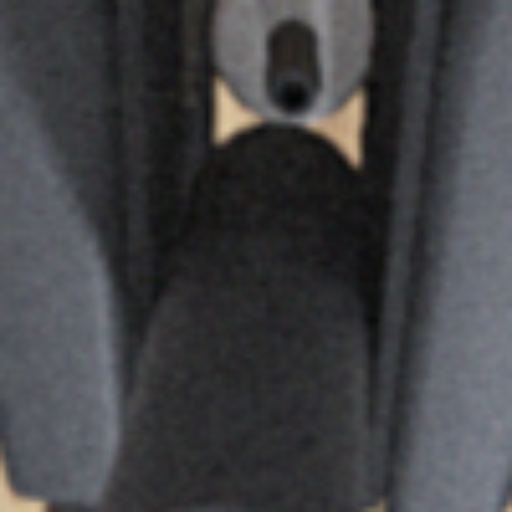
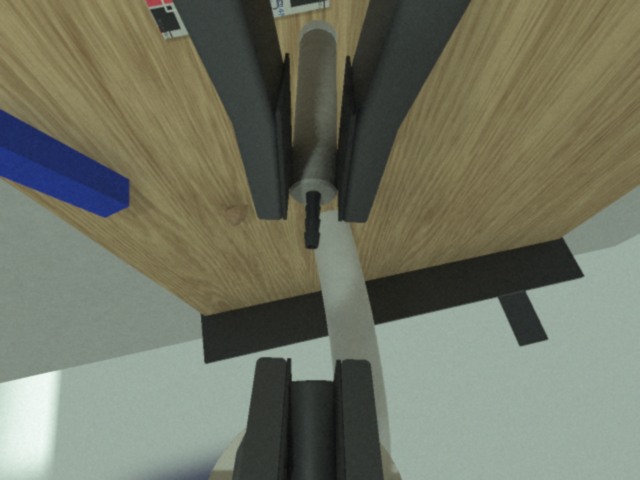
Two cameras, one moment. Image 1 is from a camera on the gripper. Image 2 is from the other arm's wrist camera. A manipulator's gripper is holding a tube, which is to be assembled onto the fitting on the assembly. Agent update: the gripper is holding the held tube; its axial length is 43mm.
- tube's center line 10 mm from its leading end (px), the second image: (311, 439)
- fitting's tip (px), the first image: (293, 95)
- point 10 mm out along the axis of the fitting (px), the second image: (310, 288)
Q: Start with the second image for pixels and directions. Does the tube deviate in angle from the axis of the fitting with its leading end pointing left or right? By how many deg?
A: 2 degrees left
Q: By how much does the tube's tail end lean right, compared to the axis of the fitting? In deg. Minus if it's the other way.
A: 2
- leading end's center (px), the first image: (278, 206)
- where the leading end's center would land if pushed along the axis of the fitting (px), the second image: (315, 249)
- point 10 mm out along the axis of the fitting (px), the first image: (293, 135)
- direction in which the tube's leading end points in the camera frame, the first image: [0.03, -0.48, 0.88]
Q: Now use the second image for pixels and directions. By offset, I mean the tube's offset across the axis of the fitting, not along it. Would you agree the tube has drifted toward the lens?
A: No
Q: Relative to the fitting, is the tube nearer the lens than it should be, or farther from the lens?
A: Farther
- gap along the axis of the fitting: 28.9 mm
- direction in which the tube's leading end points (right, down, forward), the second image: [-0.02, -0.90, 0.43]
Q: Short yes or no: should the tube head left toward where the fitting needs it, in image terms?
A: Yes
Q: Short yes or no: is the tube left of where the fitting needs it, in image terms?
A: No
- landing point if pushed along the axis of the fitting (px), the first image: (281, 72)
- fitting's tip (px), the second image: (311, 246)
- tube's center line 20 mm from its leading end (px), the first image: (257, 352)
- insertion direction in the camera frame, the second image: [0.02, -0.90, 0.43]
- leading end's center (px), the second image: (311, 381)
